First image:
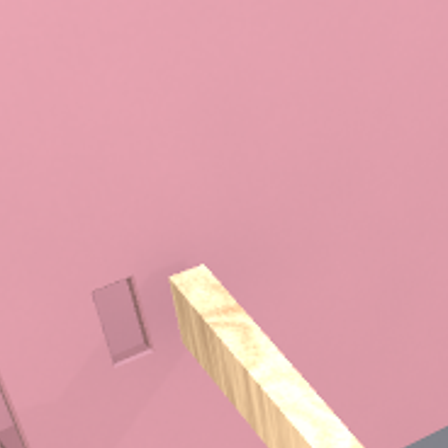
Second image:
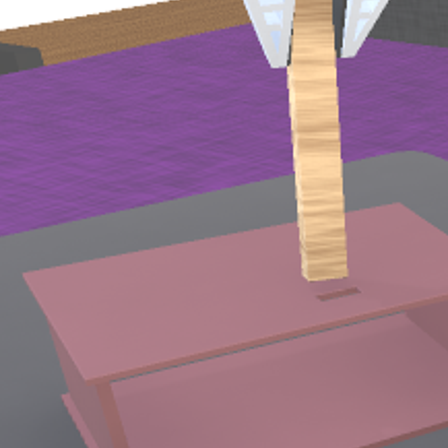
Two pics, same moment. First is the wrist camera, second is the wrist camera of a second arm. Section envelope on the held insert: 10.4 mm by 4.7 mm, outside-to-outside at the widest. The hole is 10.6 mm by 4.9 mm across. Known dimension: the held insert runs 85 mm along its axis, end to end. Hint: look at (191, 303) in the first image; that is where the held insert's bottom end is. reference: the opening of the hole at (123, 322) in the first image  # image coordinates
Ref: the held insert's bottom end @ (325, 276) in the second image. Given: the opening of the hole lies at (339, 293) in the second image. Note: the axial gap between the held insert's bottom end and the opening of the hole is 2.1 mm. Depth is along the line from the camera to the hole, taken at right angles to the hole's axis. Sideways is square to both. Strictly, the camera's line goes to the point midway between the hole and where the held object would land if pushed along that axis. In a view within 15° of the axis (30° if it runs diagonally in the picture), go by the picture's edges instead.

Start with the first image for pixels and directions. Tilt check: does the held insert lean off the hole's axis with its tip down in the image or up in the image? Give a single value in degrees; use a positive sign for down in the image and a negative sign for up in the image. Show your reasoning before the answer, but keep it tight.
Tip at (191, 303)
20 mm back along its center line: (273, 399)
If it were straight, that would be at (276, 384)
The difference has a component of 13.2 px down in the image
At about 8.49 px/mm, that's 13.2 / 8.49 = 1.6 mm
Its rear end leans asin(1.6 / 20) = 5° that way, so its tip points up in the image
Answer: -5

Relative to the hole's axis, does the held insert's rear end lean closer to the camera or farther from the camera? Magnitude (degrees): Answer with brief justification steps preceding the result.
If it were straight, the held insert would be seen about 40° from end-on
It's seen about 44° from end-on
Its rear end leans 44 - 40 = 4° farther from the camera, so its tip points closer to the camera
Answer: Farther, 4°

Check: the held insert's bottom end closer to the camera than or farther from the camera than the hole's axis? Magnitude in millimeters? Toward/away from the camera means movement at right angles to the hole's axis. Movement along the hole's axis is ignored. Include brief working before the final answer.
The first image: tip at (191, 303), hole at (123, 322)
The second image: tip at (325, 276), hole at (339, 293)
Let g be the gap along the axis, d the offset away from the first image's camera, and s the offset downward in the first image
s ≈ -7.6 mm
In the first image it looks 3.6 mm out along the axis: 0.62 g + 0.79 d + 0.03 s = 3.6
In the second image it looks 4.9 mm out along the axis: 0.93 g + 0.25 d - 0.27 s = 4.9
Solving: g = 2.2 mm, d = 3.1 mm
Answer: Farther, 3.1 mm
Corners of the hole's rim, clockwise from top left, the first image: (94, 293), (131, 278), (151, 350), (116, 364)
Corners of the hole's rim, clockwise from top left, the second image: (316, 295), (355, 286), (362, 291), (322, 300)
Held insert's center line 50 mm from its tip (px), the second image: (313, 91)
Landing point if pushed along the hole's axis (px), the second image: (326, 284)
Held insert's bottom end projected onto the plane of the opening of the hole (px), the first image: (183, 295)

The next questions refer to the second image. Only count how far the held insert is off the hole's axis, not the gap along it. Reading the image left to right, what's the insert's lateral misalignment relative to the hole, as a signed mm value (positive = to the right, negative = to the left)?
-2.7 mm
